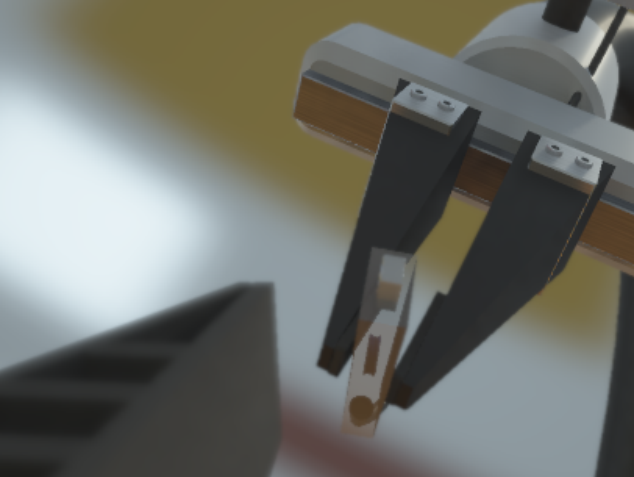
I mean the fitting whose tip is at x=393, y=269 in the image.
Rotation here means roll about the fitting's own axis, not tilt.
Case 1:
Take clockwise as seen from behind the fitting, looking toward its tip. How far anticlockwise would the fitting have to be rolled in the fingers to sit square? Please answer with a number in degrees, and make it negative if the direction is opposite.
17
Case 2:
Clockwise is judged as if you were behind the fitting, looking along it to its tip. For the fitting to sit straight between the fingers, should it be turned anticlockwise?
yes
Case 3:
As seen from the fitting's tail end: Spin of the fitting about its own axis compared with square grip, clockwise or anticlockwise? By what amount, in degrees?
clockwise, 17°
